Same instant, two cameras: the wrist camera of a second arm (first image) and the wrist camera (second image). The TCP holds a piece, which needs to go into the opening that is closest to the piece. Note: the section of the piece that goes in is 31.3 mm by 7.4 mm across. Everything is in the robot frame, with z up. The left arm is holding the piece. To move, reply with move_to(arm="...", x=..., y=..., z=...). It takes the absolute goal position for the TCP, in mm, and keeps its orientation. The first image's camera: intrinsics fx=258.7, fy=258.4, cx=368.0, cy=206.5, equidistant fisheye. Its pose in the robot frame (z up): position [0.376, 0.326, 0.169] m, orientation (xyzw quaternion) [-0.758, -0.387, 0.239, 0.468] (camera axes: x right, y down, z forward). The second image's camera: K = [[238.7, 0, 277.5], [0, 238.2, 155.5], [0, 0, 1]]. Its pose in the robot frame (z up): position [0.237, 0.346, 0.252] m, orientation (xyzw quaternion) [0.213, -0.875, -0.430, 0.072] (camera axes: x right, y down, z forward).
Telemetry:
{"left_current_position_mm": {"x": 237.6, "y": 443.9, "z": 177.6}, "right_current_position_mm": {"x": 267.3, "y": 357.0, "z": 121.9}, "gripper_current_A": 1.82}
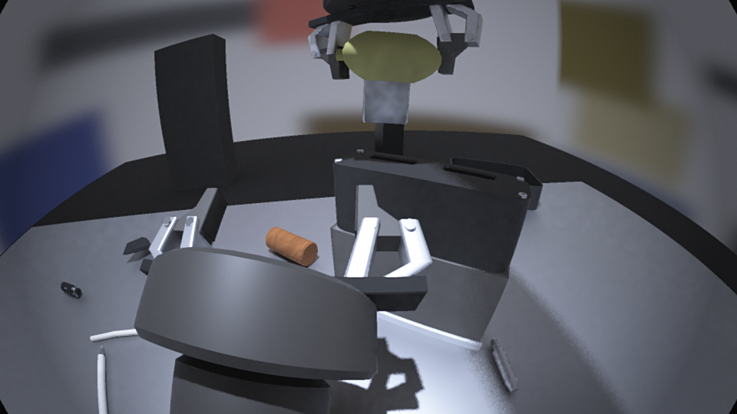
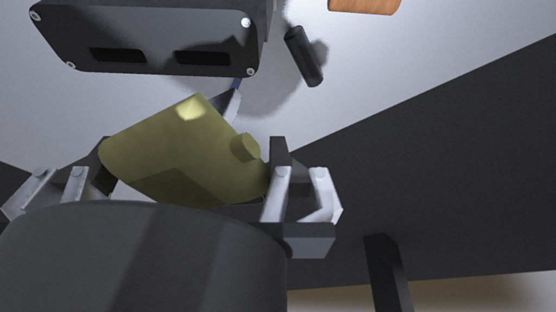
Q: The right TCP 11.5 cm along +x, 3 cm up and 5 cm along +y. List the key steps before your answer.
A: Now at {"x": 267.3, "y": 357.0, "z": 121.9}
Move by {"x": 115.0, "y": 50.0, "z": 30.0}
x: 267.3 + 115.0 = 382.3
y: 357.0 + 50.0 = 407.0
z: 121.9 + 30.0 = 151.9
So: move_to(arm="right", x=382.3, y=407.0, z=151.9)

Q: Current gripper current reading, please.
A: 1.82 A
